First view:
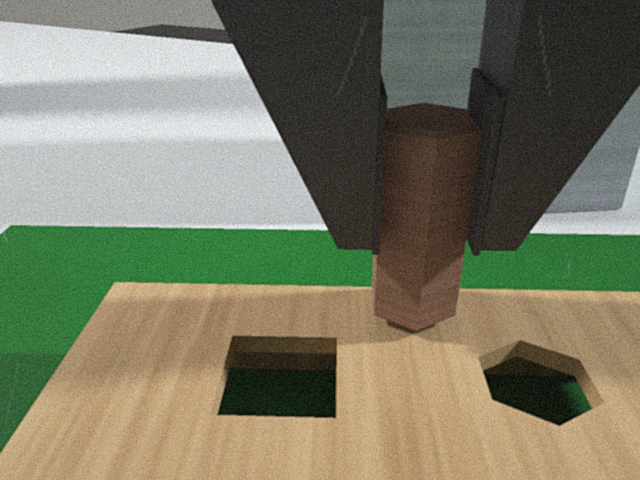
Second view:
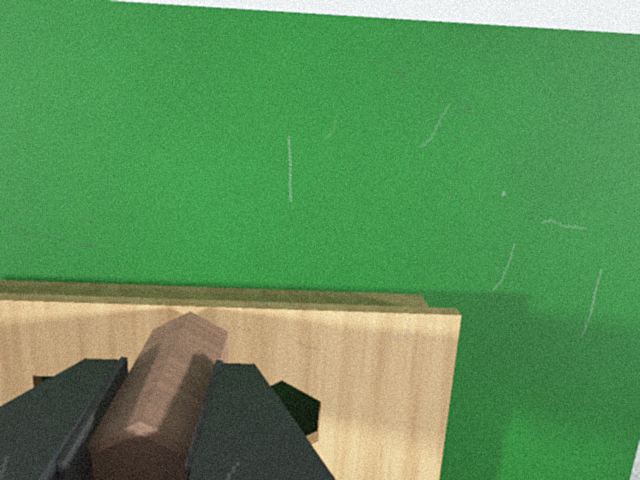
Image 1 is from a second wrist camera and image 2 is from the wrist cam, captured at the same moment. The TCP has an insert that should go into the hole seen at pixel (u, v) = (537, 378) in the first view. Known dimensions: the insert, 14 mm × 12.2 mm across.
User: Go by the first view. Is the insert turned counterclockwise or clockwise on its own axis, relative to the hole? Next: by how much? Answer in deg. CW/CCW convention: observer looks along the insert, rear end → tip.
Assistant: 0 deg
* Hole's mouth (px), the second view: x=280, y=420
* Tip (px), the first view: x=411, y=305
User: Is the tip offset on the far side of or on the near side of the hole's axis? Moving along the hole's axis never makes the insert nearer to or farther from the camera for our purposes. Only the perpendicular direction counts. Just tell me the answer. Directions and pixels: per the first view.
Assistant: Far side
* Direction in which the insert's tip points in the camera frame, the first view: [0.01, 0.86, 0.50]
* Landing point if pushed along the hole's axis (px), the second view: x=193, y=343
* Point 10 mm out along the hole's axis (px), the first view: x=553, y=318
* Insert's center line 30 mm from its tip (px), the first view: x=428, y=118
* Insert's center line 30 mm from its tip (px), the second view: x=141, y=476
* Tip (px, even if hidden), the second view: x=192, y=347
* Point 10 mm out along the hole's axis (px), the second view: x=278, y=457
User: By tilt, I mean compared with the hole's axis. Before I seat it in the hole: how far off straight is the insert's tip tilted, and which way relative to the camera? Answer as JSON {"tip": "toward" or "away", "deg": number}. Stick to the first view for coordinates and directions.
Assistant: {"tip": "away", "deg": 2}
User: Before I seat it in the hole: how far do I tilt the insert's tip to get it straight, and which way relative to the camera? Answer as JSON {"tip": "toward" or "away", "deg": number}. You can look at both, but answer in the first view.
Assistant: {"tip": "toward", "deg": 2}
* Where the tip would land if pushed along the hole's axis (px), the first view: x=410, y=311
